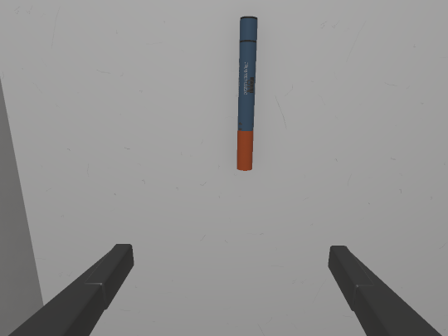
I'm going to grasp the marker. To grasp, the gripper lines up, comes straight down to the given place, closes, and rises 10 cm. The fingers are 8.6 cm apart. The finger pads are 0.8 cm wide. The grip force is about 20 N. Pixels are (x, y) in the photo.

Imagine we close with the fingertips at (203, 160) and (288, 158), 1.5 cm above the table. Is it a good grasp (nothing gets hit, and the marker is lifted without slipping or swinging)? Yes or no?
No
